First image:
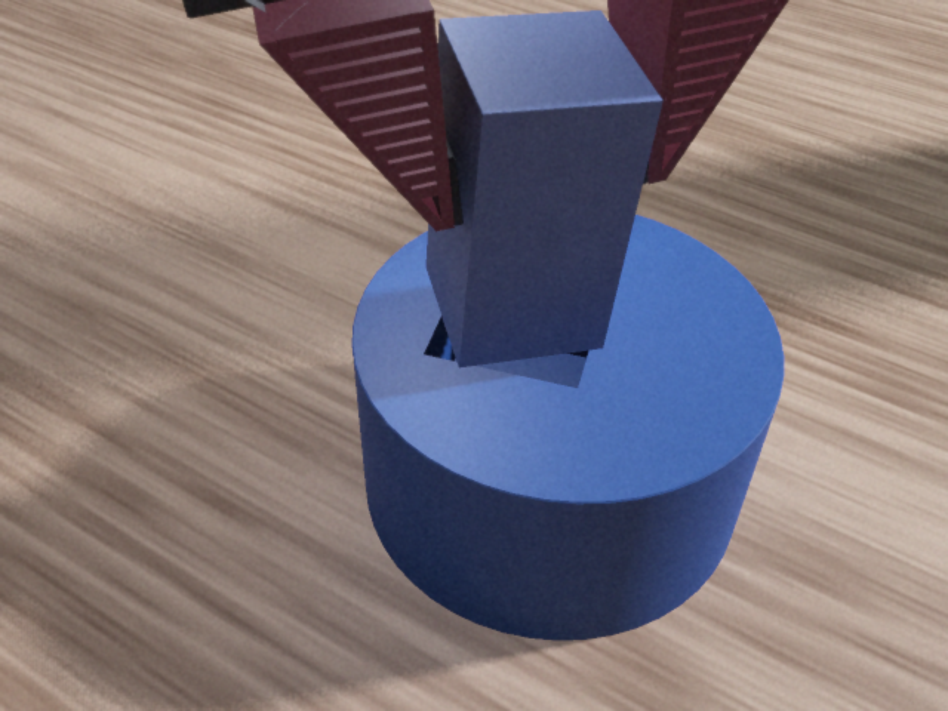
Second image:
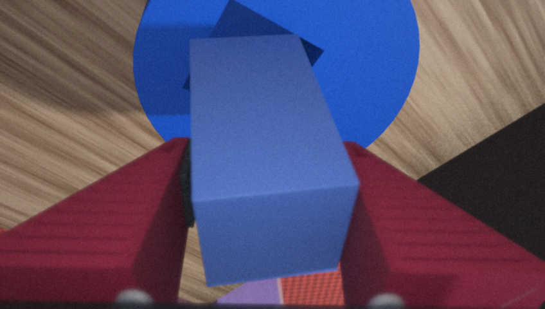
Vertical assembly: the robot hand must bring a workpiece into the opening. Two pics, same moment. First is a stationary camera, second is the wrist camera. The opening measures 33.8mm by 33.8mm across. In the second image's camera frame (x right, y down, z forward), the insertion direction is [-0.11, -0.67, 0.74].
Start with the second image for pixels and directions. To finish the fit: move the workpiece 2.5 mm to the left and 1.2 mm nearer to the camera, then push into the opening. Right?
Not yet. That move goes the wrong way. Tilt the workpiece's tail end 3 deg to the left and 2 deg nearer to the camera, pivoting on its leading end. Turn it 31 deg clockwise, as seen from its tail end. Move the workpiece 2.5 mm to the right and 1.2 mm nearer to the camera. Then slide it straight in.
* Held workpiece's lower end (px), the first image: [511, 307]
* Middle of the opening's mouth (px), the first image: [519, 319]
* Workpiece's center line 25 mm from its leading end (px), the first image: [524, 216]
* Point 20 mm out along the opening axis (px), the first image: [523, 248]
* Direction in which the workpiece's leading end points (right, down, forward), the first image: [-0.08, 0.69, 0.72]
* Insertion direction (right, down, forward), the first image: [-0.02, 0.71, 0.71]
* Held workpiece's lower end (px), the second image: [245, 82]
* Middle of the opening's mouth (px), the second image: [252, 69]
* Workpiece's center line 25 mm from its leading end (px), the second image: [255, 133]
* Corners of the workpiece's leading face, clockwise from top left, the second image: [189, 38], [297, 33], [291, 117], [200, 124]
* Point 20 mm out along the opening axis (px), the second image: [256, 105]
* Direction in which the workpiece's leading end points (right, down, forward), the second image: [-0.16, -0.69, 0.71]
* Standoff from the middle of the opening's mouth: 5.4 mm
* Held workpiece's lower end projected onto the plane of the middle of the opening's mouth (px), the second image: [244, 73]
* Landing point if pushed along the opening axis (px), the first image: [510, 325]

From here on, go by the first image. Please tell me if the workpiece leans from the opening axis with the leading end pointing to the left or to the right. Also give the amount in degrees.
3 deg left

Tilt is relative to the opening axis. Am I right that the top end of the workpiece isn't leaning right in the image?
No
